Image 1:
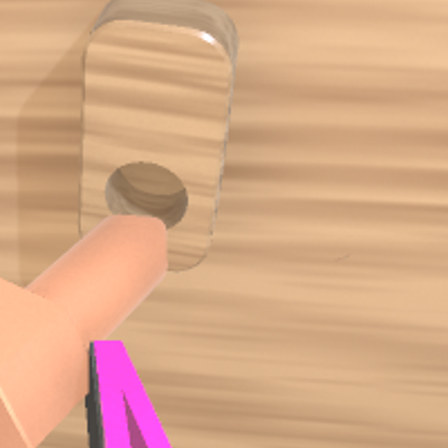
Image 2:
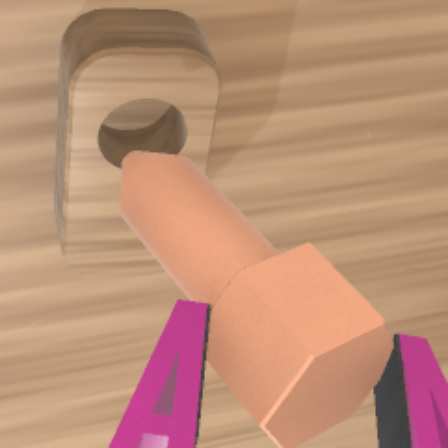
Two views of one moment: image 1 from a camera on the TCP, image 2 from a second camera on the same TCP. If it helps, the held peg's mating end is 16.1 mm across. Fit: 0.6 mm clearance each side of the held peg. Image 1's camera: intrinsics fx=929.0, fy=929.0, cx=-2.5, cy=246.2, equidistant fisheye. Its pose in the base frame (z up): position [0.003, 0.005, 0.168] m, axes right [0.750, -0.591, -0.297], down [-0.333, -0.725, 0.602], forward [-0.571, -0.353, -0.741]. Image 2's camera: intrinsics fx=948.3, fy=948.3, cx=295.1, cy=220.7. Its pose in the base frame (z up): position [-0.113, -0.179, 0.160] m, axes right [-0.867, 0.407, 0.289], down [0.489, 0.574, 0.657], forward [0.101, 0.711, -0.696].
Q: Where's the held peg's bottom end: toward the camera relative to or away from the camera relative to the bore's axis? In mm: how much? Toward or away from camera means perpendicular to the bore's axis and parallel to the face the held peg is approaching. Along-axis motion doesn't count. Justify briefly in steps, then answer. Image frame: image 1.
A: Image 1: tip at [156, 227], bore at [146, 197]
Image 2: tip at [132, 161], bore at [143, 136]
Let g be the gap along the axis, d the offset away from image 1's camera, and s the offset to the right in image 1
s ≈ 3.6 mm
In image 1 it looks 4.9 mm out along the axis: 0.59 g + 0.81 d - 0.01 s = 4.9
In image 2 it looks 3.8 mm out along the axis: 0.62 g - 0.7 d - 0.36 s = 3.8
Solving: g = 8.3 mm, d = 0.1 mm
Final answer: away, 0.1 mm
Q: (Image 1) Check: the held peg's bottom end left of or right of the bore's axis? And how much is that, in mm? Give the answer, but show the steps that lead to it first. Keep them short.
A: Tip at [156, 227], bore at [146, 197]
Gap along the axis ≈ 8.4 mm
Pushed straight in, it lands at [162, 203]
Its miss has a component of 17.6 px right
Scale that way ≈ 4.93 px/mm
Offset = 17.6 / 4.93 = 3.6 mm
Final answer: right, 3.6 mm
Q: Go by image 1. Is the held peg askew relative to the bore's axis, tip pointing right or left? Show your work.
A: Tip at [156, 227]
30 mm back along its center line: [69, 310]
If it were straight, that would be at [126, 330]
The difference has a component of 60.7 px left
At about 5.79 px/mm, that's 60.7 / 5.79 = 10.5 mm
Its rear end leans asin(10.5 / 30) = 20° that way, so its tip points right
Final answer: right
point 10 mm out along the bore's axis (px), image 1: [137, 226]
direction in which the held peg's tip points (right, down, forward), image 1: [0.61, -0.49, 0.62]
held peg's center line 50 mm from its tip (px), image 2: [296, 346]
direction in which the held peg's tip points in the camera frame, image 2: [-0.60, -0.61, 0.52]
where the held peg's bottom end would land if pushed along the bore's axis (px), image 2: [125, 133]
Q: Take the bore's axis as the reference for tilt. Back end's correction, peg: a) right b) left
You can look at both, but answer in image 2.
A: b
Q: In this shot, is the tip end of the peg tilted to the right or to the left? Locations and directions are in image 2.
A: It's tilted to the left.
